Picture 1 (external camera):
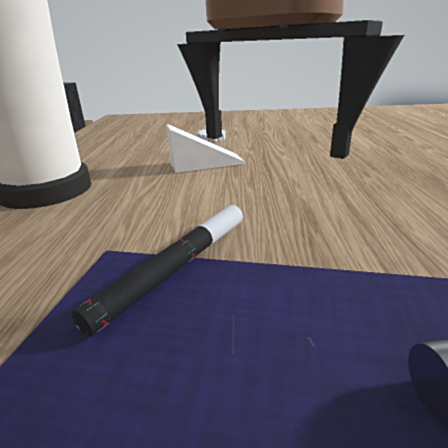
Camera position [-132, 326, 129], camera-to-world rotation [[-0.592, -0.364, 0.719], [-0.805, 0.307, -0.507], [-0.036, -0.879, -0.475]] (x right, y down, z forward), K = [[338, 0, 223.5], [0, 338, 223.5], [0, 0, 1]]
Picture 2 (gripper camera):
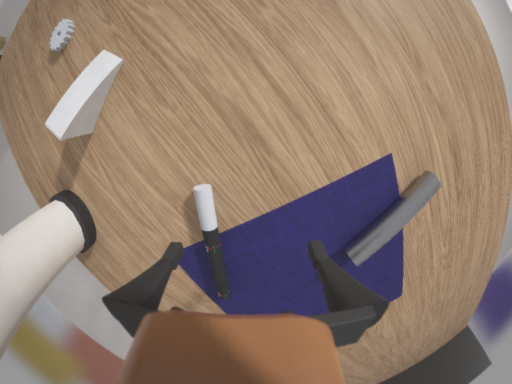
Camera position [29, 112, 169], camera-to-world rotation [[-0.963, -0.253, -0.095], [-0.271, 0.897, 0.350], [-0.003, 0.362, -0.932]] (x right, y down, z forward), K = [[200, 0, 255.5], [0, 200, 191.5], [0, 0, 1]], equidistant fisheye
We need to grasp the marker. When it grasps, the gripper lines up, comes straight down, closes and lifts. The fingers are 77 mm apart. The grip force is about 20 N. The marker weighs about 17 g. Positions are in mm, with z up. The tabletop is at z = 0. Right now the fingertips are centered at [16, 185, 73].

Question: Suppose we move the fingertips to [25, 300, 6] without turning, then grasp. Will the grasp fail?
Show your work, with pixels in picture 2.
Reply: Open fingertips: [187, 282] and [249, 285]
Their height above the table: 6 mm
Way in: clear.
The fingers overlap it by 10 mm from their tips.
Width at the pads: 15 mm
Once gripped, the pads press on it head-on.
Weight: about 17 g
Center of mass: [214, 250], 54 mm horizontally from the middle of where it's gripped
The pads can hold that.
Answer: No.
